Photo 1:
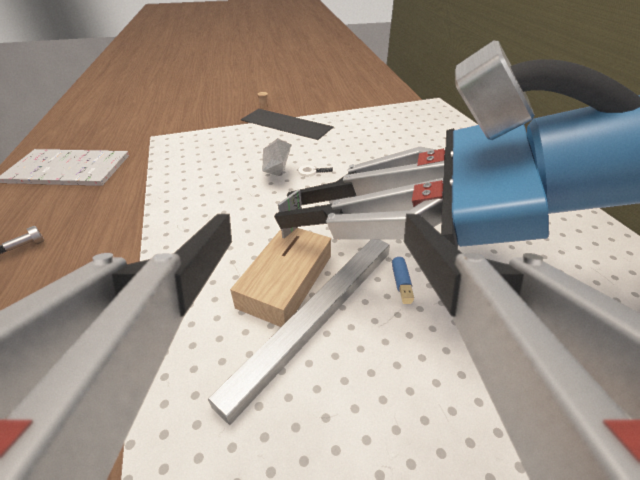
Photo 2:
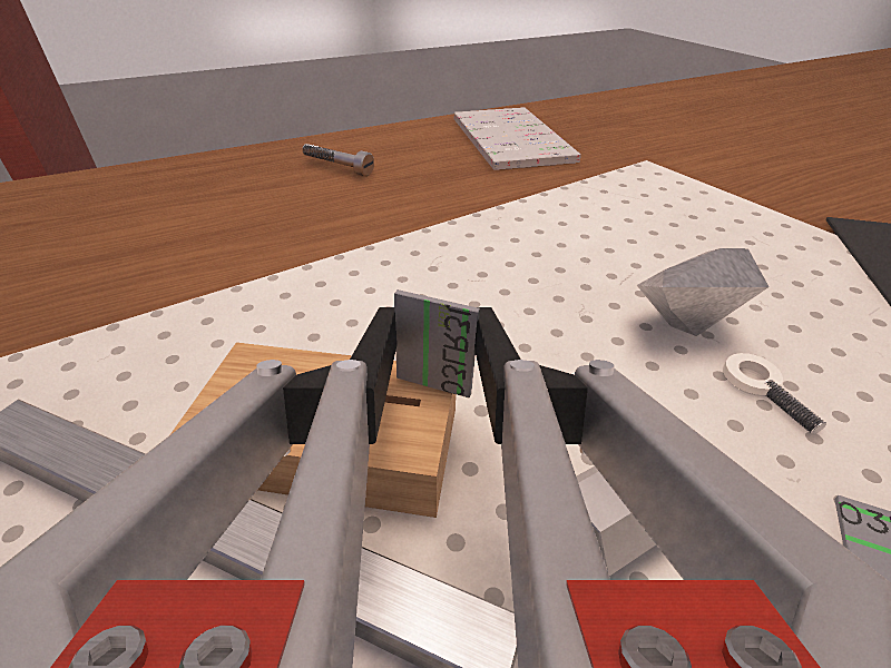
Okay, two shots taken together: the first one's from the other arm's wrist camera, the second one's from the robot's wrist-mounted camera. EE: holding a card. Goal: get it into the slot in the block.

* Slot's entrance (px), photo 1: (290, 245)
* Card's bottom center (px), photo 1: (292, 230)
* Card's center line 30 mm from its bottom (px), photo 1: (289, 198)
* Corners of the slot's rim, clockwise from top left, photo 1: (296, 235), (299, 236), (284, 256), (281, 255)
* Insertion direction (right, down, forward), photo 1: [0.01, 0.75, 0.66]
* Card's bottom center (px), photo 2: (433, 386)
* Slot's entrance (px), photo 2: (380, 398)
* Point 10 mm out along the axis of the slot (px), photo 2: (377, 375)
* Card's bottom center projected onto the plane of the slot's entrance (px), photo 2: (433, 389)
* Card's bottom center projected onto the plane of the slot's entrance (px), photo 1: (293, 231)
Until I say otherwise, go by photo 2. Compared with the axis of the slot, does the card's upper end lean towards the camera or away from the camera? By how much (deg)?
Away, 3°
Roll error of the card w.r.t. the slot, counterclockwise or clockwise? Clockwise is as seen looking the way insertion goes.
Clockwise
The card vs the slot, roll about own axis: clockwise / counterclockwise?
Clockwise
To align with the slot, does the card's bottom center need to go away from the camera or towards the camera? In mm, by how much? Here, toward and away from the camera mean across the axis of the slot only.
Towards, 2.3 mm
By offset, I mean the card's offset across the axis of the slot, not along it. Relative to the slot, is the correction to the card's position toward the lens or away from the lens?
Toward the lens
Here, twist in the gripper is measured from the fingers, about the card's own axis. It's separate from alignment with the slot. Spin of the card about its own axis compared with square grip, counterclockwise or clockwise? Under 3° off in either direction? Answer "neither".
Clockwise
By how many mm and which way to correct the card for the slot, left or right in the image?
16.5 mm left
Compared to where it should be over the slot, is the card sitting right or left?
right
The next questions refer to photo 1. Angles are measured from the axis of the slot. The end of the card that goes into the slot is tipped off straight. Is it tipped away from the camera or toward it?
toward
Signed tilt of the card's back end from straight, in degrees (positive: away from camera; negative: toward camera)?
+2°
